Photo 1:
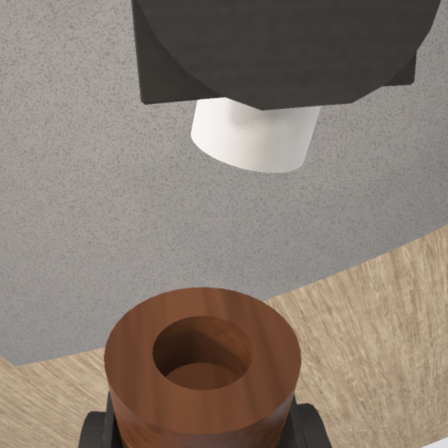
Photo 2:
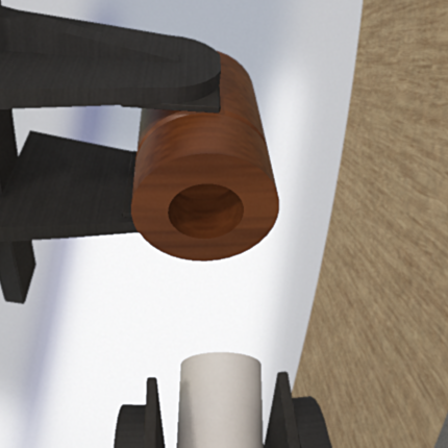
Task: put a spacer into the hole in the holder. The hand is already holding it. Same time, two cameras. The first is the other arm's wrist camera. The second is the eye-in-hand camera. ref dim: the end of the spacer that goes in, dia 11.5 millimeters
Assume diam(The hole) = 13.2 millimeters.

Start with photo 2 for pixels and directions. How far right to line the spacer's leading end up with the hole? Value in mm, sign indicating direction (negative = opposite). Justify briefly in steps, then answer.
Tip at [220, 366], hole at [205, 212]
Gap along the axis ≈ 28.3 mm
Pushed straight in, it lands at [211, 230]
Its miss has a component of 4.1 px right
Scale that way ≈ 5.71 px/mm
Offset = 4.1 / 5.71 = 0.7 mm
Final answer: -0.7
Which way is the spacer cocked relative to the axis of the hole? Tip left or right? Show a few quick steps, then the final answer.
Tip at [220, 366]
10 mm back along its center line: [220, 431]
If it were straight, that would be at [225, 427]
The difference has a component of 5.3 px left
At about 7.6 px/mm, that's 5.3 / 7.6 = 0.7 mm
Its tail end leans asin(0.7 / 10) = 4° that way, so its tip points right
Final answer: right
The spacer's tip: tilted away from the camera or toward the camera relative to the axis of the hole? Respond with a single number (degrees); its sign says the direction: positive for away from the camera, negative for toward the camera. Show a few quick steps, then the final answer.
If it were straight, the spacer would be seen about 59° from end-on
It's seen about 69° from end-on
Its tail end leans 69 - 59 = 10° away from the camera, so its tip points toward the camera
Final answer: -10
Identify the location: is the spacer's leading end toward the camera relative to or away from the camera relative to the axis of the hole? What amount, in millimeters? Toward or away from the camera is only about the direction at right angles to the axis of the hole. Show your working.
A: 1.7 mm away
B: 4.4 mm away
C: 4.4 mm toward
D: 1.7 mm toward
Photo 2: tip at [220, 366], hole at [205, 212]
Photo 1: tip at [248, 143], hole at [202, 350]
Let g be the gap along the axis, d the offset away from photo 2's camera, and s the offset to the right in photo 2
s ≈ 0.7 mm
In photo 2 it looks 22.6 mm out along the axis: 0.68 g + 0.73 d = 22.6
In photo 1 it looks 4.2 mm across the axis (right is positive): 0.98 d - 0.2 s = 4.2
Solving: g = 28.5 mm, d = 4.4 mm
Final answer: B
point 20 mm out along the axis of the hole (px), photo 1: [205, 224]
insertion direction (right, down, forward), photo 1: [0.02, 0.92, 0.40]
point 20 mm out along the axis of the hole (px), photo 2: [211, 303]
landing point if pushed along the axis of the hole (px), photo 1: [234, 341]
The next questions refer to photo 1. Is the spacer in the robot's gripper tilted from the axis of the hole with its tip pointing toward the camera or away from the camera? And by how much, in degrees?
1 degree away
